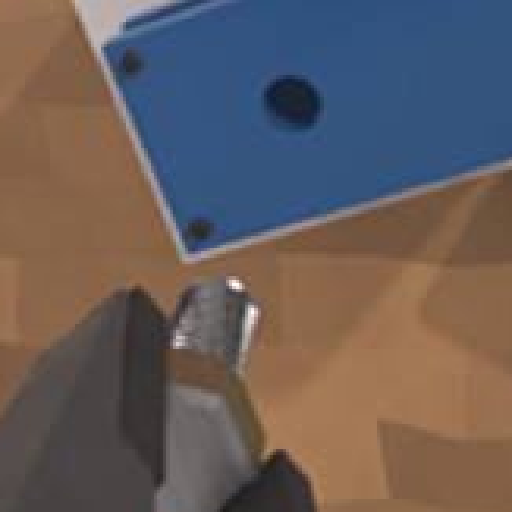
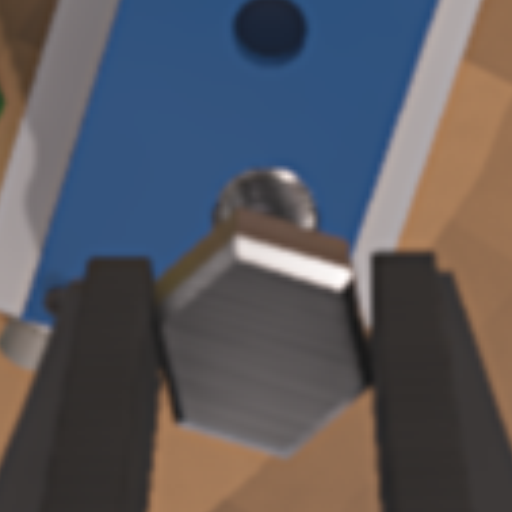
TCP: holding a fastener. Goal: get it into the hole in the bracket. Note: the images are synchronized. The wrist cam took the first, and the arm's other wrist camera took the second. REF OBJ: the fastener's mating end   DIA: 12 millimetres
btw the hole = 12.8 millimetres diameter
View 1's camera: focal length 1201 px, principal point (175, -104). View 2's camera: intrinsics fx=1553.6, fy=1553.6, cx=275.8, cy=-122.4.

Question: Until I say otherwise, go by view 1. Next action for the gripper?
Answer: It's lined up and straight, so slide it straight in.
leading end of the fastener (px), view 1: (217, 312)
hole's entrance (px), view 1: (291, 104)
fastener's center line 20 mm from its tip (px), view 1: (189, 391)
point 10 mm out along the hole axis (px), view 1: (285, 120)
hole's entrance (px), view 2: (270, 30)
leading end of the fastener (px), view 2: (265, 217)
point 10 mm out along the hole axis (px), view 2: (269, 45)
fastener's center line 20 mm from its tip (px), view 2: (263, 289)
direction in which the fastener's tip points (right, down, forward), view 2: [0.00, -0.14, 0.99]
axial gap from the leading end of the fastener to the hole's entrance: 88 mm
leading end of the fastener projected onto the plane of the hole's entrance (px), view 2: (269, 29)
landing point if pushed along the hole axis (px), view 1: (290, 105)
